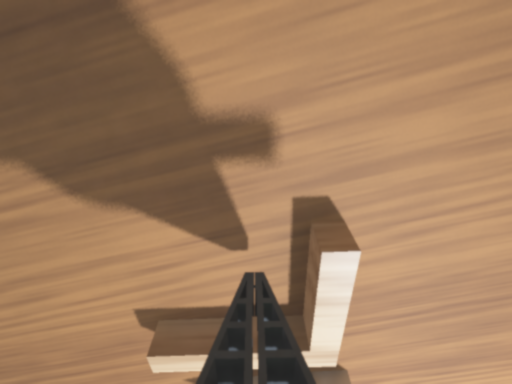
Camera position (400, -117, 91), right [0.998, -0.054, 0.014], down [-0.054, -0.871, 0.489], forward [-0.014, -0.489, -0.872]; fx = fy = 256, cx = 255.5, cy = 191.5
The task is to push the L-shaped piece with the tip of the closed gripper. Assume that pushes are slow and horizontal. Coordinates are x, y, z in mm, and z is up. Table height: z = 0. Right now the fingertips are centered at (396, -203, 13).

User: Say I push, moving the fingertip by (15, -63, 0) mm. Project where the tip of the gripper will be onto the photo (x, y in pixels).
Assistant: (287, 358)

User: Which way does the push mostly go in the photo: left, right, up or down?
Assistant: down

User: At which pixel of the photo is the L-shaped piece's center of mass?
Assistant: (274, 323)

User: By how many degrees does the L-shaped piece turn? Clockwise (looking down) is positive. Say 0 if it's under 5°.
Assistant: 0
